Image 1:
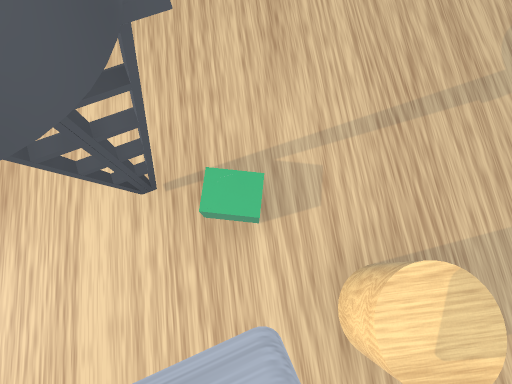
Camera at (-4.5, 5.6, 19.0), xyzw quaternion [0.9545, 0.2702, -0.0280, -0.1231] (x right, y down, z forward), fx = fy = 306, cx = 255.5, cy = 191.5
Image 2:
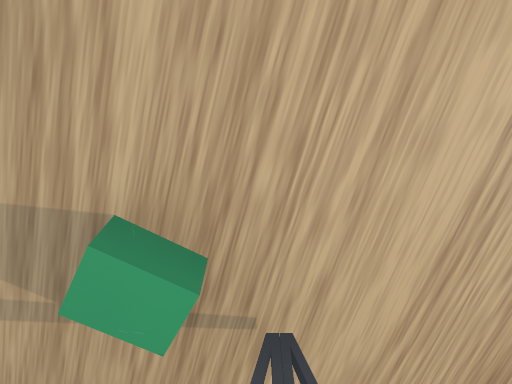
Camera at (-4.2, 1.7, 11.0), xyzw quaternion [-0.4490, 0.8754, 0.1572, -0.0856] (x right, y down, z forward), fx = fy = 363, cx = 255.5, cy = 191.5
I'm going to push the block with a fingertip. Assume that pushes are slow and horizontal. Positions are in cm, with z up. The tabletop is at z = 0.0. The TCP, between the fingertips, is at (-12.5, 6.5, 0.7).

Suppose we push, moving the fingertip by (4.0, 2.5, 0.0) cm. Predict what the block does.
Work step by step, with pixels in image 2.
The push goes from (278, 338) to (151, 297).
In image 2, it goes mostly left.
The center of mass is at (138, 284). Projected to the push's height, it's at (141, 278).
The push's line passes below the center of mass.
Pushing left, below the center of mass, turns it clockwise.
Answer: It slides, and turns clockwise by about 25° (seen from above).

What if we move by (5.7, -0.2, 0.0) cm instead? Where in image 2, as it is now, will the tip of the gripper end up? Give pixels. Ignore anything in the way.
(181, 218)
